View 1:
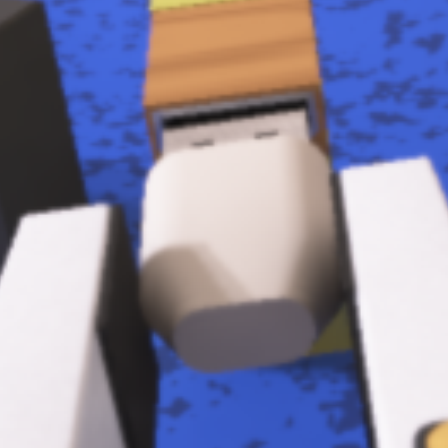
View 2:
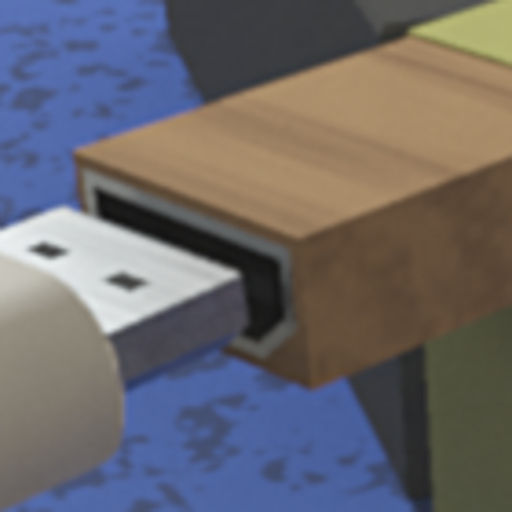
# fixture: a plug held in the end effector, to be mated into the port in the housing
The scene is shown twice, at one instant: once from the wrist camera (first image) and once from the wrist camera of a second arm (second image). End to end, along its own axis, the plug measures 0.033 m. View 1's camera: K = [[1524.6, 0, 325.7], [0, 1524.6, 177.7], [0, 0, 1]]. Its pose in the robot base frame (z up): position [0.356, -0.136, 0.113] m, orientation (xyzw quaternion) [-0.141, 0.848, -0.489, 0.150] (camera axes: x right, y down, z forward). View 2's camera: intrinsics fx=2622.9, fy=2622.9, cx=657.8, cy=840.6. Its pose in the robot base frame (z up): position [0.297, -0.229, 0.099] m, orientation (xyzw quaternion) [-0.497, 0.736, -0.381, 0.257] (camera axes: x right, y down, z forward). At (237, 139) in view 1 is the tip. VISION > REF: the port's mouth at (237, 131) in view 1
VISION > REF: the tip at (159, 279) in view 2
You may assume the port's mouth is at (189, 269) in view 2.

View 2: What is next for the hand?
It's lined up and straight, so guide it straight in.
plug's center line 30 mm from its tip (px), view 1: (243, 315)
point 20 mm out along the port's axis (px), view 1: (239, 232)
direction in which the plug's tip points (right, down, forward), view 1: [-0.07, -0.50, 0.86]
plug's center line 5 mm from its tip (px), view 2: (82, 313)
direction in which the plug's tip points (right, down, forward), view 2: [0.66, -0.46, 0.59]
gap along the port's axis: 2 mm
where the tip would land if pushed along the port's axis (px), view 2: (189, 268)
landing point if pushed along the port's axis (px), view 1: (237, 130)
